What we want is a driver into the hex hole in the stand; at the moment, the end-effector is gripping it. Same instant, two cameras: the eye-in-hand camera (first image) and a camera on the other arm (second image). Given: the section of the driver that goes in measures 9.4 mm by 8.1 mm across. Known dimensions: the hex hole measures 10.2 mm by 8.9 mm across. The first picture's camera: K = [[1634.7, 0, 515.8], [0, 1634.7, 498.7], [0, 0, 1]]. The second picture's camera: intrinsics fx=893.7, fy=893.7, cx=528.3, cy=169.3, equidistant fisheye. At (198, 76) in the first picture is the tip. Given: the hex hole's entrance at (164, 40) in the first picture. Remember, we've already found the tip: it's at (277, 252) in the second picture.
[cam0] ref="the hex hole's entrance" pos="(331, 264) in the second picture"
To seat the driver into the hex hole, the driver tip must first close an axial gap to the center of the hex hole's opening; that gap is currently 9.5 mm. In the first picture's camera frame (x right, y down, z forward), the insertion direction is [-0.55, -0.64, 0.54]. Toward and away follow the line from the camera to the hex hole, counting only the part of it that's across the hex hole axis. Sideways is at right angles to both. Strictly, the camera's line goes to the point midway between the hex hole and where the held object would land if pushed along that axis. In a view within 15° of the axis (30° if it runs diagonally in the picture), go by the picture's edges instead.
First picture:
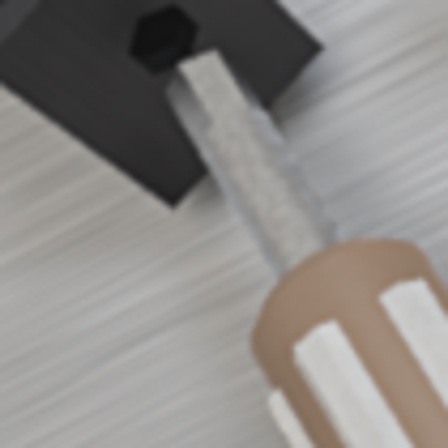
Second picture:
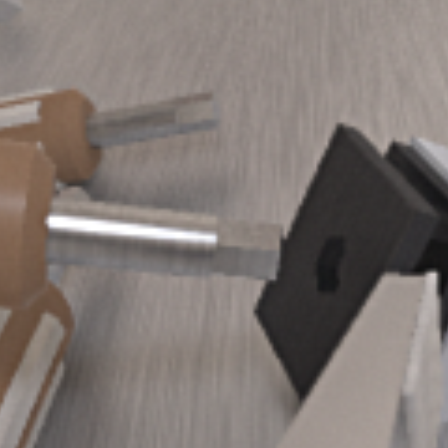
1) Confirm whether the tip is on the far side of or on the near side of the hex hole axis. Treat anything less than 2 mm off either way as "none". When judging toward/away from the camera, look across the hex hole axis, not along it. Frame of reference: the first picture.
none
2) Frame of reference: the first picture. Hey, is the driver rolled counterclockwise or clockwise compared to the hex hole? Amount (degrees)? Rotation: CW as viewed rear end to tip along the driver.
counterclockwise, 1 deg
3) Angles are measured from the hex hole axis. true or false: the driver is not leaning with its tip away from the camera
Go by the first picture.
true
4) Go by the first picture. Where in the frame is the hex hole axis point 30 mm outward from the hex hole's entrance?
(276, 165)
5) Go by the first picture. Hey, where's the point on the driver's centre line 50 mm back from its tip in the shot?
(394, 394)
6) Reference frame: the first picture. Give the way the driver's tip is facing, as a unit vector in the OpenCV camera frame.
[-0.51, -0.81, 0.31]
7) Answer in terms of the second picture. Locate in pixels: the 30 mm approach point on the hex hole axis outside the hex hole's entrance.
(150, 223)
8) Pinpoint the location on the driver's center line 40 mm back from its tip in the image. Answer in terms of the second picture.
(9, 224)
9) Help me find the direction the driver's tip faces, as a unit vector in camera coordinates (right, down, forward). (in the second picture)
[0.88, 0.11, 0.45]
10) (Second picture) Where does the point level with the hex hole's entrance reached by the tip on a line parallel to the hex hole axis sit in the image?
(331, 264)
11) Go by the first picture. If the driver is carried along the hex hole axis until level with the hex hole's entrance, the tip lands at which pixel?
(164, 38)
